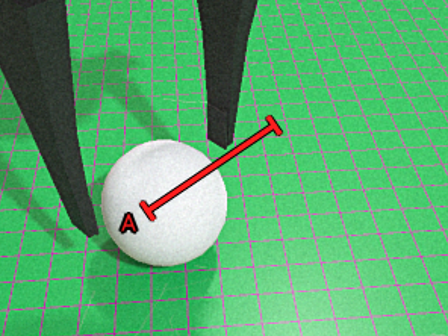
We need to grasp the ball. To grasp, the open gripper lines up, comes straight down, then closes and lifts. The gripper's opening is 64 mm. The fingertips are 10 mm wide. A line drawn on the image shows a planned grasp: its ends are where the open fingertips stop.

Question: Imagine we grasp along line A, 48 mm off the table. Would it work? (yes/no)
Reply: no
